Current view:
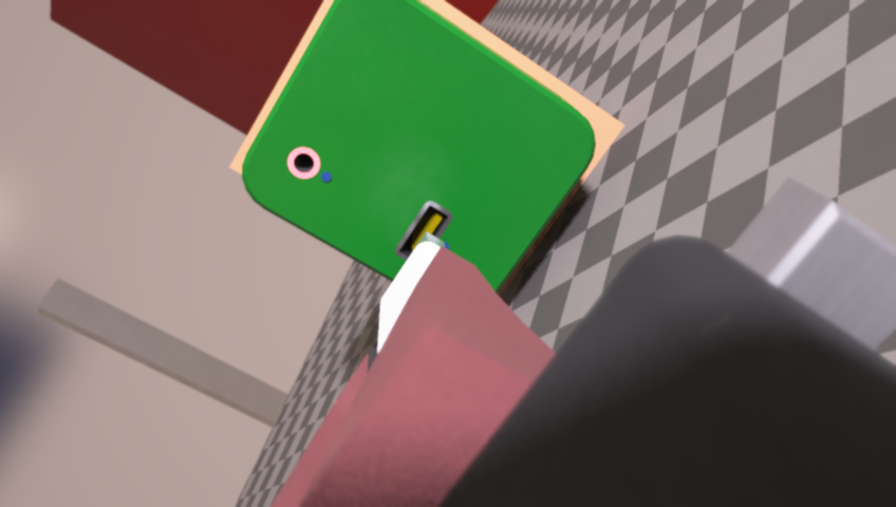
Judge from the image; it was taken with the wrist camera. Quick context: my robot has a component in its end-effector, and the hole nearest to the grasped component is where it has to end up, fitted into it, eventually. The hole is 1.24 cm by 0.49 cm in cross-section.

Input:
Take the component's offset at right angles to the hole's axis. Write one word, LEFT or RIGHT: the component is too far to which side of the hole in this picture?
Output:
LEFT
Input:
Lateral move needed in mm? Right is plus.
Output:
1 mm
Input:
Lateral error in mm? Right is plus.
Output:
-1 mm
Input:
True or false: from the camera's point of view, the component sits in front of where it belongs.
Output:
False
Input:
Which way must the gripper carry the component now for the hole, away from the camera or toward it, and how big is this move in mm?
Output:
Toward the camera, 2 mm.
